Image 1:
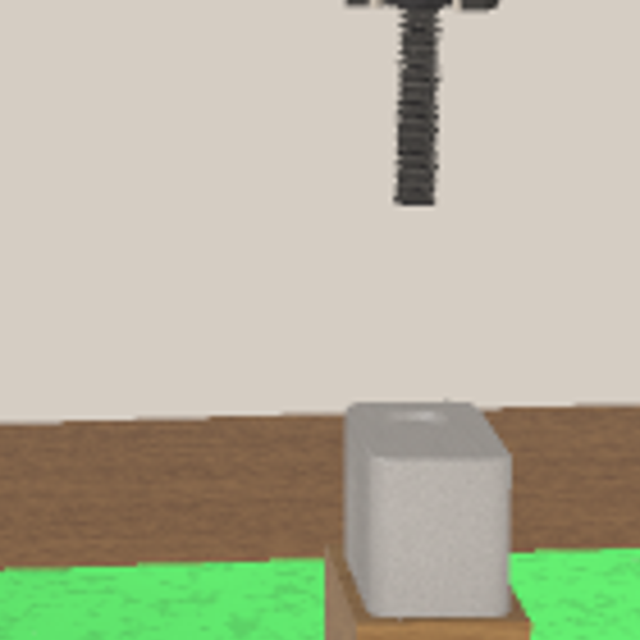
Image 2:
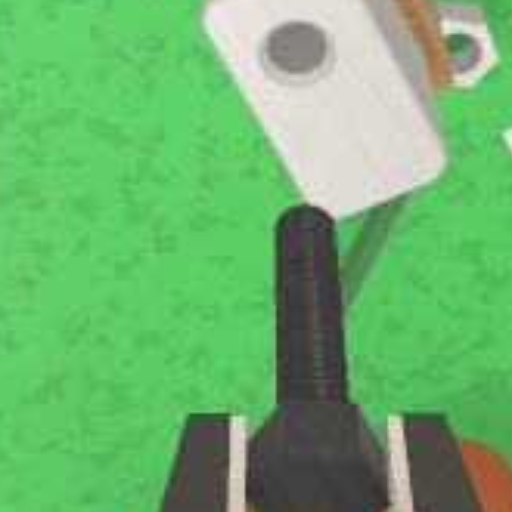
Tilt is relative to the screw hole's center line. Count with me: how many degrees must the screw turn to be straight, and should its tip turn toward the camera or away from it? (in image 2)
3.0 degrees, toward the camera.
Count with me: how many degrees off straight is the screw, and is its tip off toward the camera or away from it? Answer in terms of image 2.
3.0 degrees, away from the camera.
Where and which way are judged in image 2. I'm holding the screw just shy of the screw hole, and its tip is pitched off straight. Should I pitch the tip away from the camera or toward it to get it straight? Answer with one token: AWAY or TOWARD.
TOWARD
